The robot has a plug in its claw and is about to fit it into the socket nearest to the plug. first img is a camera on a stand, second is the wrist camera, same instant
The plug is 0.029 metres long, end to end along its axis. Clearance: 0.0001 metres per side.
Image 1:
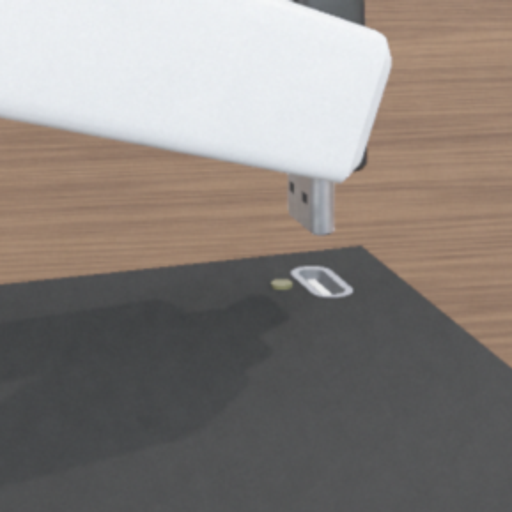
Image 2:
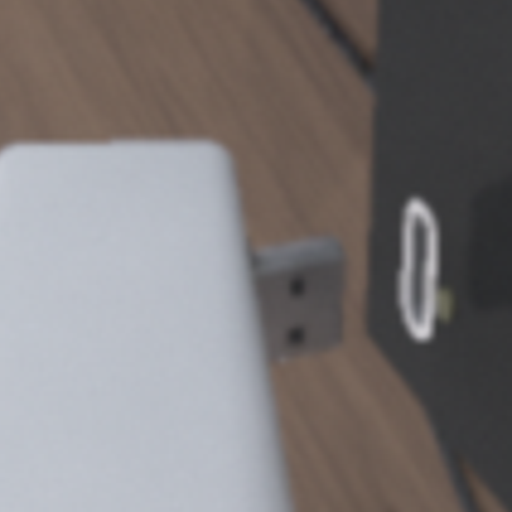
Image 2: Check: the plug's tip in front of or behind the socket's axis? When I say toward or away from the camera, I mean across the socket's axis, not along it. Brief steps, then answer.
Image 2: tip at (337, 291), socket at (419, 270)
Image 1: tip at (311, 224), socket at (321, 281)
Let g be the gap along the axis, d the offset away from image 2's camera, and s the offset downward in image 2
s ≈ 0.3 mm
In image 2 it looks 5.3 mm out along the axis: 0.92 g + 0.39 d = 5.3
In image 1 it looks -0.9 mm across the axis (right is positive): 0.57 d - 0.82 s = -0.9
Solving: g = 6.2 mm, d = -1.1 mm
=> in front

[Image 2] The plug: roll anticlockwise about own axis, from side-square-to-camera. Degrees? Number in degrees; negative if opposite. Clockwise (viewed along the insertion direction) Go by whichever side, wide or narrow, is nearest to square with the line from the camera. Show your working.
Across its tip, its midline runs from (335, 345) to (339, 236)
Square to the camera, that would run from (351, 355) to (323, 228)
So it's rolled about 36° clockwise
=> -36

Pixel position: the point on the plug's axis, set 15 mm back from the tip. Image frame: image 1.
(308, 73)

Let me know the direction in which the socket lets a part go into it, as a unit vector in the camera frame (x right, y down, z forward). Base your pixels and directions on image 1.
[-0.05, 0.90, 0.43]

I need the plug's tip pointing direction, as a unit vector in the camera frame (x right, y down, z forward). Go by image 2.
[0.96, -0.18, 0.22]

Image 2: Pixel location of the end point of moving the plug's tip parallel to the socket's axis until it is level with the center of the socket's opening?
(427, 273)

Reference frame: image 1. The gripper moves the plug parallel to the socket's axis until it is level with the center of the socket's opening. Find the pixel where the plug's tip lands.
(312, 284)
